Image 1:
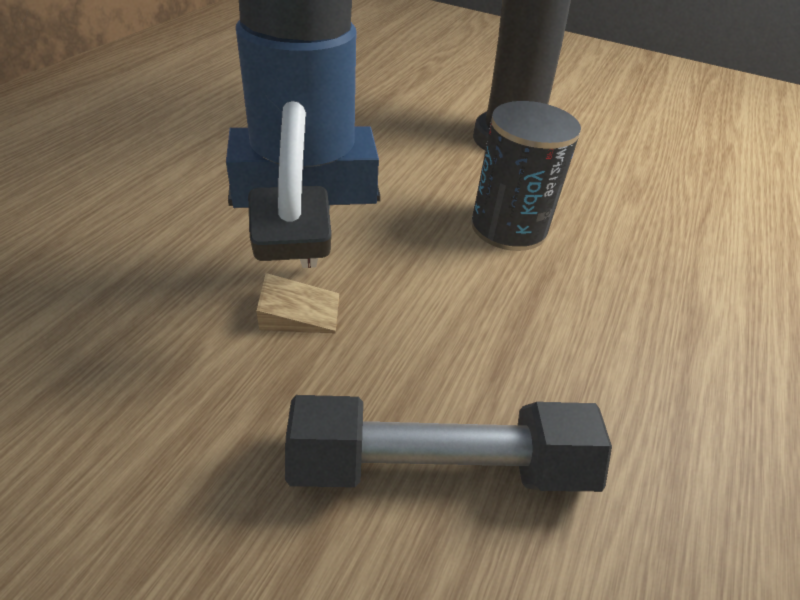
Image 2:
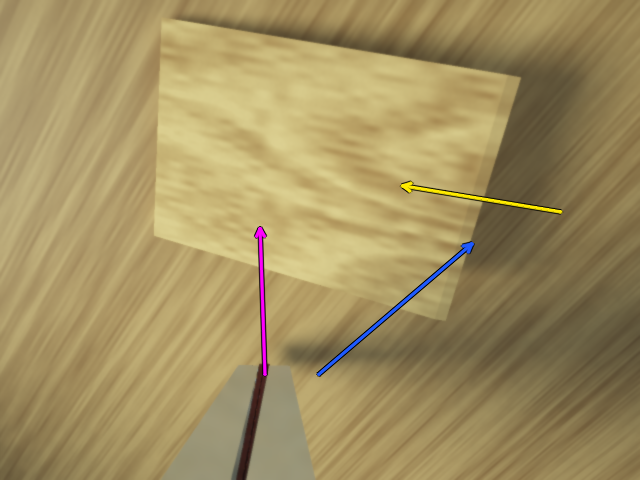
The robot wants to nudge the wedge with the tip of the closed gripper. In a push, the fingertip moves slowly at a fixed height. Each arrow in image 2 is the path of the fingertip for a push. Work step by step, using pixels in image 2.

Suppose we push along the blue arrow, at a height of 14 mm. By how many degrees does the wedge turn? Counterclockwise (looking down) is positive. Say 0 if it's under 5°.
Center of mass: [343, 171]
Path: [318, 374] to [471, 243]
Looking along the push, its line passes 25 mm right of the center of mass.
Pushing on the right turns it counterclockwise.
Answer: 29
